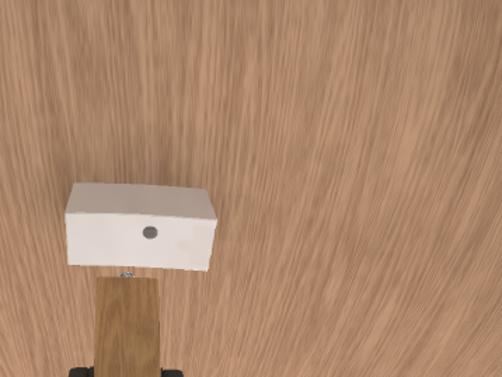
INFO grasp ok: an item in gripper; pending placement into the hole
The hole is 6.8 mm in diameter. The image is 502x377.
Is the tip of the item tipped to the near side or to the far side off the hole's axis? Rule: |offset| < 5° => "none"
none

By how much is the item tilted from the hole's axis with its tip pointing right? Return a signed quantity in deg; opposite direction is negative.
-1

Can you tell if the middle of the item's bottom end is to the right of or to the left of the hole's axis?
Left

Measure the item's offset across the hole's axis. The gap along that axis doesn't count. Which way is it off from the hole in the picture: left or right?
Left

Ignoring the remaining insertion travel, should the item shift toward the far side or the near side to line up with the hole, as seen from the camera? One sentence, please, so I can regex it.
It should shift toward the near side.

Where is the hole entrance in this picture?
(150, 232)

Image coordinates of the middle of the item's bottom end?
(126, 277)

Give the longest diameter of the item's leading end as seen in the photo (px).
15 px

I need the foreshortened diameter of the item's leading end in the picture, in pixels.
12 px

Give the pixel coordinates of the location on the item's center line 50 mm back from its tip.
(126, 369)

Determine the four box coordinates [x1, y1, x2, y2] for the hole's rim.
[142, 226, 158, 239]

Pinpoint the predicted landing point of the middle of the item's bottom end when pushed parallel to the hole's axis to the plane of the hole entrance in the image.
(127, 239)
